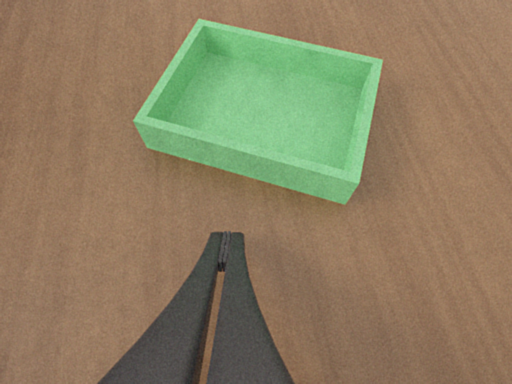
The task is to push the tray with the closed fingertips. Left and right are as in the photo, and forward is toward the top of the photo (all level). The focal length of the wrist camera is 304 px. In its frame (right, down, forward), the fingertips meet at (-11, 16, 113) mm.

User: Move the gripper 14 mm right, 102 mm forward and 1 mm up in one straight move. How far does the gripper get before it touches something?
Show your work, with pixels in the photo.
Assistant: Path of the gripper's tip: (227, 235) to (263, 47)
Height above the table: 10 mm to 11 mm
After 30 mm, a finger hits the tray at (252, 163).
Answer: About 30 mm
